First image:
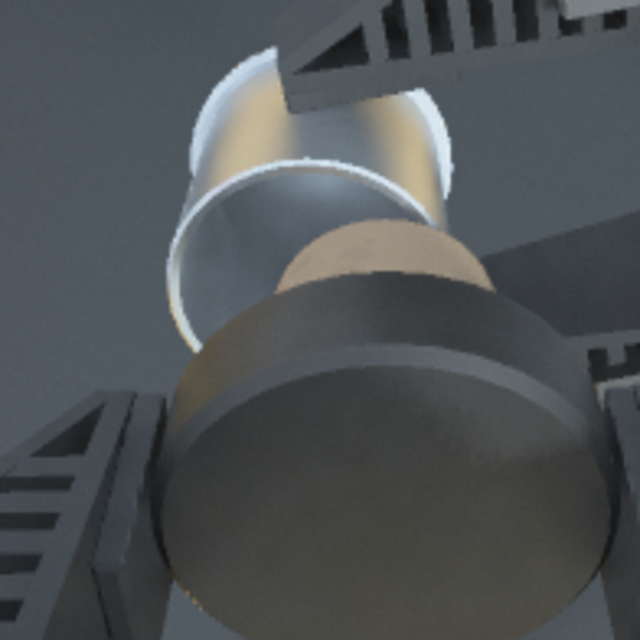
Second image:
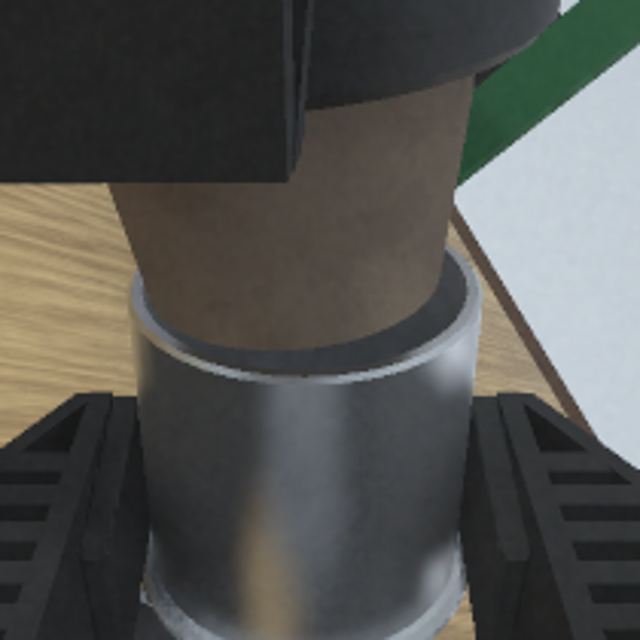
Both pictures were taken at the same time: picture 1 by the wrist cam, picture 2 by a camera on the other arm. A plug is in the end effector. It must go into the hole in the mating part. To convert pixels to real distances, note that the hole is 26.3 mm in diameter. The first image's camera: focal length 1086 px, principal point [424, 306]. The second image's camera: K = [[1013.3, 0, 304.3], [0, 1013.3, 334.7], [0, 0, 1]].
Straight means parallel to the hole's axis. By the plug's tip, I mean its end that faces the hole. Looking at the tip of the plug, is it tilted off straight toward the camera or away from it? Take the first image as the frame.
Toward
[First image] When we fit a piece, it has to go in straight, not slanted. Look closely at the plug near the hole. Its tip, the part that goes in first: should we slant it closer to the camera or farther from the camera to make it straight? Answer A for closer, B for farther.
B
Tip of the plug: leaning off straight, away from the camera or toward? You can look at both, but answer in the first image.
Toward
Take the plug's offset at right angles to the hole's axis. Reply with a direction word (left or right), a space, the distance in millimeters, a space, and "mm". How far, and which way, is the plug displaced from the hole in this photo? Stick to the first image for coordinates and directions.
right 7 mm
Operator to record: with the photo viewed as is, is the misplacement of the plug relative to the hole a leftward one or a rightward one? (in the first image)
Rightward
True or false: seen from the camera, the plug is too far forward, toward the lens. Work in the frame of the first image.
True
